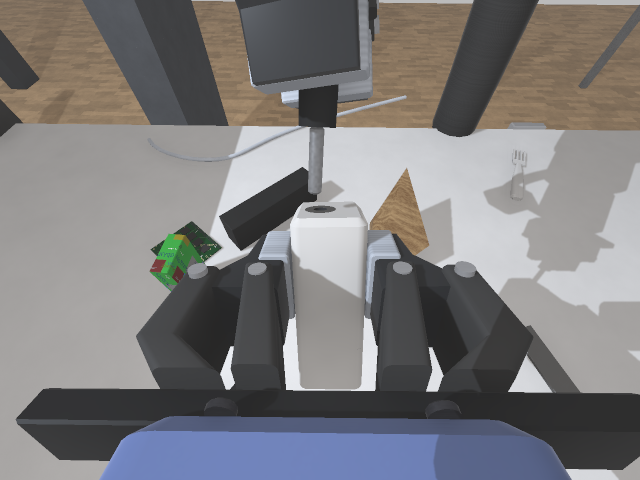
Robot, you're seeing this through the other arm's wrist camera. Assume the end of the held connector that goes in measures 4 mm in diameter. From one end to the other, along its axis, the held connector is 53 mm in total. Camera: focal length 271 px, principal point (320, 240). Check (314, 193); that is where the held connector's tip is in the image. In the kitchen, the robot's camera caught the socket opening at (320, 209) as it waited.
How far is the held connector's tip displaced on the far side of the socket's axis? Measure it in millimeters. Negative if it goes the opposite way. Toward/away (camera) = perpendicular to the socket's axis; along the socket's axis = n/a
-5

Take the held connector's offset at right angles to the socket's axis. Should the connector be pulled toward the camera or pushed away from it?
pushed

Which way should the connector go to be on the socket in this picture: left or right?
right

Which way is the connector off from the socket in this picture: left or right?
left

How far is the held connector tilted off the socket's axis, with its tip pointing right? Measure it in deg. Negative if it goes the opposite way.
-4

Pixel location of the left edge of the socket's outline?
(313, 209)

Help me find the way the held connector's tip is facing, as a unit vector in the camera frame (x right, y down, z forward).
[-0.04, 0.91, 0.41]

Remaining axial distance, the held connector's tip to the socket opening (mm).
6 mm

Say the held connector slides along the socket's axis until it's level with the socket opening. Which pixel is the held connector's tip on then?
(315, 213)
